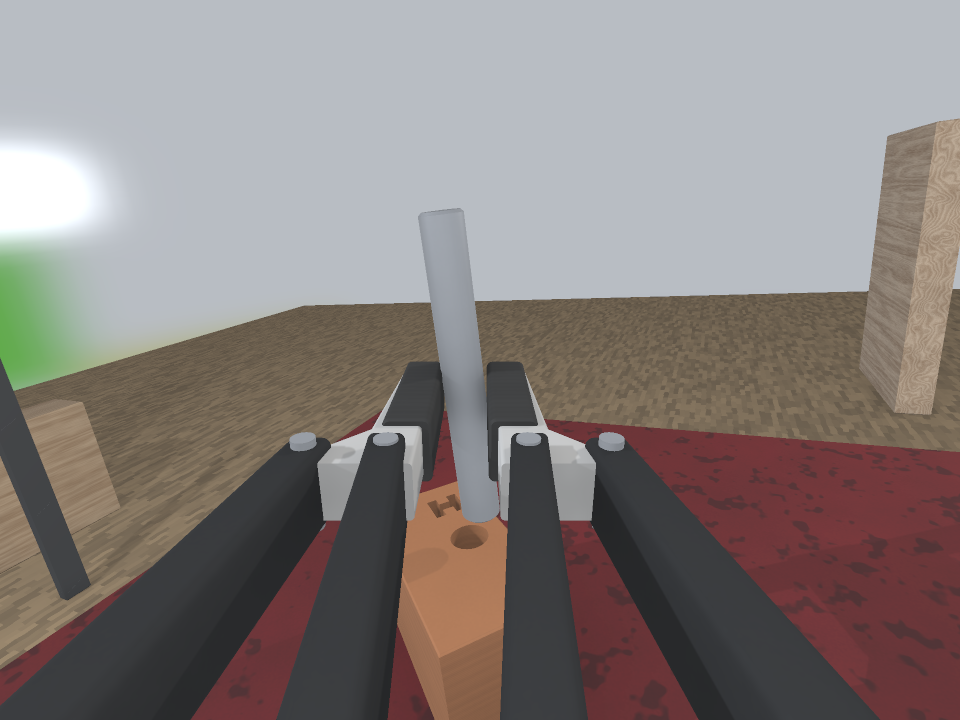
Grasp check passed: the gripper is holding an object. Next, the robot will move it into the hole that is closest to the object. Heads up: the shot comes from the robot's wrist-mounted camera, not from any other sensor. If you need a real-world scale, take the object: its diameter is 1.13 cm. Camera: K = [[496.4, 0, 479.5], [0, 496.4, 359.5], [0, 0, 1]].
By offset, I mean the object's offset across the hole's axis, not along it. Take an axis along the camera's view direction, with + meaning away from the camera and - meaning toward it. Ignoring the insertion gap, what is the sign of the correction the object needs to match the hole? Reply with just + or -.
+

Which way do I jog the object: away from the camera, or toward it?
away

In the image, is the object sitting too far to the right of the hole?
Yes

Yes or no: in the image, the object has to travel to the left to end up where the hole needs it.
Yes

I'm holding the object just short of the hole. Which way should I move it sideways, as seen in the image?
Left.

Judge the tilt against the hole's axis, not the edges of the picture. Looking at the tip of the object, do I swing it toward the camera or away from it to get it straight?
Toward
